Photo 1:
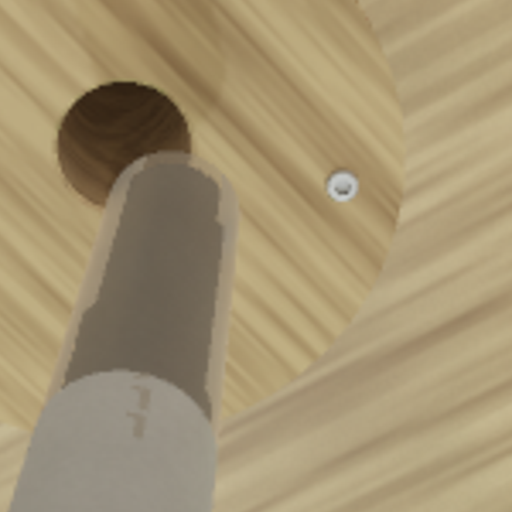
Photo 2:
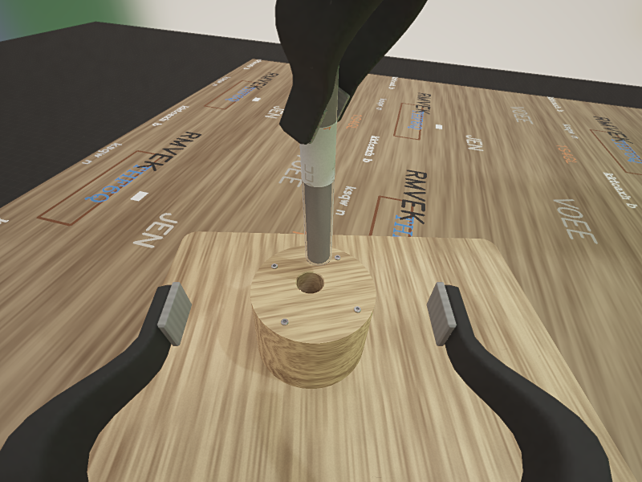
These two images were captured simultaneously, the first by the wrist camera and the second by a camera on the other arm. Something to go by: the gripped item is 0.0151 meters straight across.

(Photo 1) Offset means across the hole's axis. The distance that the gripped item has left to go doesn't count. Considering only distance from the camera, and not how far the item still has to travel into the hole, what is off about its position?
It is too far from the camera

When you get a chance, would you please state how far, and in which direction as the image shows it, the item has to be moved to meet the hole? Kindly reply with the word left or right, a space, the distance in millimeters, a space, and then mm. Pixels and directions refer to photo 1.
left 5.7 mm

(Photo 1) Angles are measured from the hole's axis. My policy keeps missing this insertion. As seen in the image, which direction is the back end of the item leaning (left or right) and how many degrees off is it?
Left, 5 degrees

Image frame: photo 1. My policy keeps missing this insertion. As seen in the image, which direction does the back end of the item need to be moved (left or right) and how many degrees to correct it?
Right, 5 degrees
